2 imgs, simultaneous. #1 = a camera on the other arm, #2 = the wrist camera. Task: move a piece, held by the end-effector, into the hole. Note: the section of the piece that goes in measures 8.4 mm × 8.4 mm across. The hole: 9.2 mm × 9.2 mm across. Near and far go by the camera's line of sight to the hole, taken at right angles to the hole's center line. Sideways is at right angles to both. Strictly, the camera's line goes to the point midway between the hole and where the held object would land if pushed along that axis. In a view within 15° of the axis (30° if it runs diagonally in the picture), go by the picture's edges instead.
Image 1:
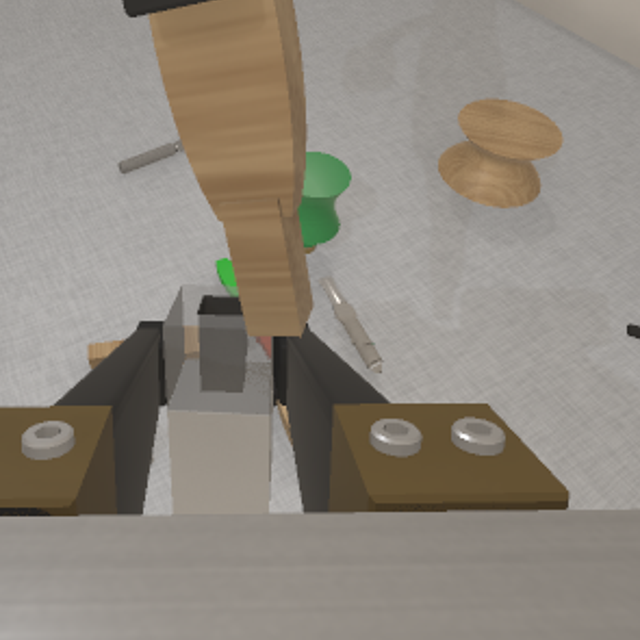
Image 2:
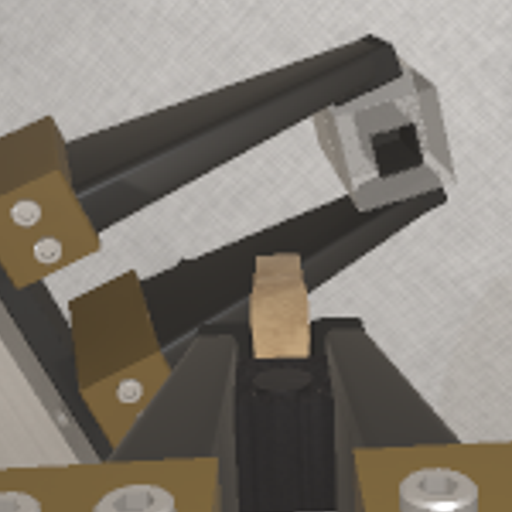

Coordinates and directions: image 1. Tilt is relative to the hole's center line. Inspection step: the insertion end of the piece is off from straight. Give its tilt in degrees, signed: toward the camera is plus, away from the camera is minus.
-4°
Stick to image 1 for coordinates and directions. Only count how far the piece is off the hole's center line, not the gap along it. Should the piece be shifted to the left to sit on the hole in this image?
Yes
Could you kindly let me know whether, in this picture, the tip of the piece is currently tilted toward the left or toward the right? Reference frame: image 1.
The tip is tilted toward the right.
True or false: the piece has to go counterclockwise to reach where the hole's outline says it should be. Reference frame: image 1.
True.
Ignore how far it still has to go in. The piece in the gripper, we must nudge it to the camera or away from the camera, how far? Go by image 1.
Away from the camera, 31.7 mm.
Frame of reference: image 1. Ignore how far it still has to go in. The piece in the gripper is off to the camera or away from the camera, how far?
To the camera, 31.7 mm.
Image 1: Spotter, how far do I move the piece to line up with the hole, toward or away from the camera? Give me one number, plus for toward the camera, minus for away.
-31.7 mm
